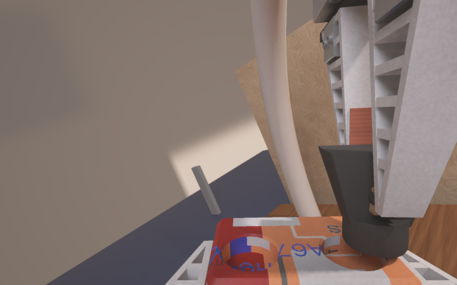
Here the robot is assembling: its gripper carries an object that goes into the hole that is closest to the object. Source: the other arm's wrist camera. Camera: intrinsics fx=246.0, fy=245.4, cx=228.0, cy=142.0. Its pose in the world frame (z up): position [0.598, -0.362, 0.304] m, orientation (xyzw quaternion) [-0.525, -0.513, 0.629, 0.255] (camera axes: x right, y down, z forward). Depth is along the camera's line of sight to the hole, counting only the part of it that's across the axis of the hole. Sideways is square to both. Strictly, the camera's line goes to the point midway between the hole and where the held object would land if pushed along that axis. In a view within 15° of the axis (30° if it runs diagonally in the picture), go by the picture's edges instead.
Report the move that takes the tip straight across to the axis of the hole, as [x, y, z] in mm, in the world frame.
[1.3, -6.9, 2.8]
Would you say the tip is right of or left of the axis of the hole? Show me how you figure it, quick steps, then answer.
Tip at [373, 242], hole at [351, 249]
Gap along the axis ≈ 3.5 mm
Pushed straight in, it lands at [372, 250]
Its miss has a component of 21.1 px right
Scale that way ≈ 2.99 px/mm
Offset = 21.1 / 2.99 = 7.1 mm
Final answer: right
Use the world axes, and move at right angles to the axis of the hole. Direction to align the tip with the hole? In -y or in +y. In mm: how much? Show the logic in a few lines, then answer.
Move right ≈ -7.1 mm, along [0.19, 0.91, -0.36]
Move away from the camera ≈ -2.7 mm, along [-0.98, 0.17, -0.09]
y: -7.1 × 0.91 + -2.7 × 0.17 = -6.9 mm
Final answer: 6.9 mm -y
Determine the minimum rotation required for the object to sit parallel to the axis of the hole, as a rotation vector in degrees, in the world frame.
[-1, 4, -1]
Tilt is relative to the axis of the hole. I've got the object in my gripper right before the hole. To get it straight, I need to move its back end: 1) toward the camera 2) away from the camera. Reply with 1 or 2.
1
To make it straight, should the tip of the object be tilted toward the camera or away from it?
The tip should be tilted 4° away from the camera.
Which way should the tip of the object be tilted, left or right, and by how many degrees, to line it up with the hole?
Left, 2 degrees
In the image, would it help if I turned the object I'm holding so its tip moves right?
No
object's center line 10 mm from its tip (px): [373, 217]
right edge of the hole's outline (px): [385, 257]
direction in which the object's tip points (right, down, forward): [0.05, 0.99, 0.12]
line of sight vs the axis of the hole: 58°
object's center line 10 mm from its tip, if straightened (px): [374, 218]
